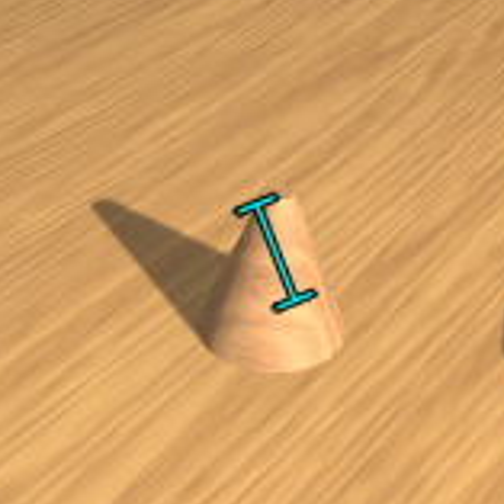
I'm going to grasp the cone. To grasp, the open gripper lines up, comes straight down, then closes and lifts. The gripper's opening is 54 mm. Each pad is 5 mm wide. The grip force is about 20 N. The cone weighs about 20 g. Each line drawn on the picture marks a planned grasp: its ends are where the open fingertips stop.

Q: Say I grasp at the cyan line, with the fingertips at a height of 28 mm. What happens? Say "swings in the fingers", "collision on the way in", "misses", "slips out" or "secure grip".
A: secure grip
